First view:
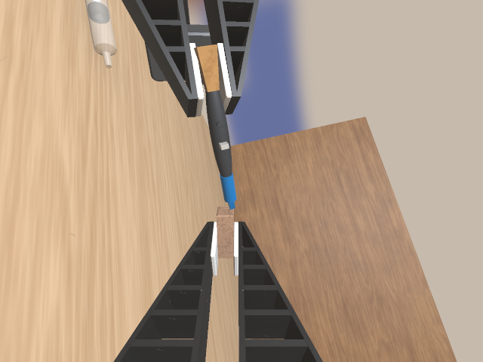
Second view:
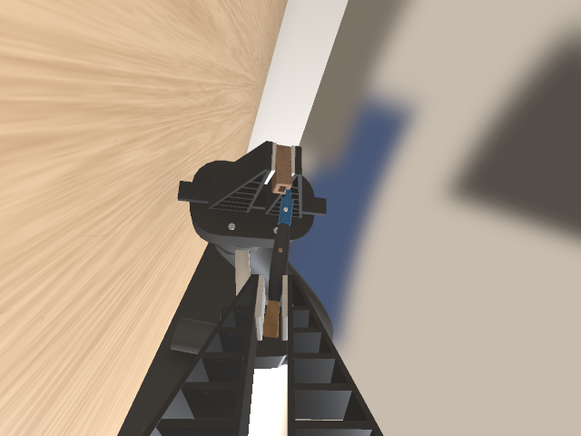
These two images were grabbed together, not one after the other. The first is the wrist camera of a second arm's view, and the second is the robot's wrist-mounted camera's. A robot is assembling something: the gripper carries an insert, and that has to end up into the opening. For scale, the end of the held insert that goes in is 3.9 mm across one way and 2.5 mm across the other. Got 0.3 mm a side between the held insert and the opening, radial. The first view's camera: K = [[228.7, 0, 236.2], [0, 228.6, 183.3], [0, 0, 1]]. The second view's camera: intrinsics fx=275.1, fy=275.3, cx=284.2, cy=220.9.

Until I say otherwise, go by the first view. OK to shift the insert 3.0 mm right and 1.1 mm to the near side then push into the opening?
Not yet. That move goes the wrong way. Swing the insert's back end 7° right and 8° to the far side, pivoting on its tip. Twist it 16° clockwise, as seen from its back end. Move the insert 3.0 mm left and 1.1 mm to the near side. Then slide it straight in.
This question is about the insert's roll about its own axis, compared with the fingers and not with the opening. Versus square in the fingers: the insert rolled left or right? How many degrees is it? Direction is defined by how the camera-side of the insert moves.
Hard to tell from this view: somewhere between 33° left and 16° right. I'd look again from closer, or from another side.
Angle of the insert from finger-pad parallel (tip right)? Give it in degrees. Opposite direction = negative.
7
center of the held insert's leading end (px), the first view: (231, 206)
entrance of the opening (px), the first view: (225, 210)
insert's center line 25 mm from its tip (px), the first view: (223, 158)
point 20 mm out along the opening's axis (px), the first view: (224, 170)
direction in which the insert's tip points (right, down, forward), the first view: [0.12, 0.86, 0.50]
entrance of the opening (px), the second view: (282, 189)
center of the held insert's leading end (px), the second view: (288, 191)
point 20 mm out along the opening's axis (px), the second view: (283, 225)
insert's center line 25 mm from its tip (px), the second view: (282, 239)
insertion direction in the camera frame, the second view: [-0.04, -0.89, 0.45]
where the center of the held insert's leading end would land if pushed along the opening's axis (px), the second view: (288, 188)
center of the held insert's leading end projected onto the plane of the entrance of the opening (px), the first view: (231, 209)
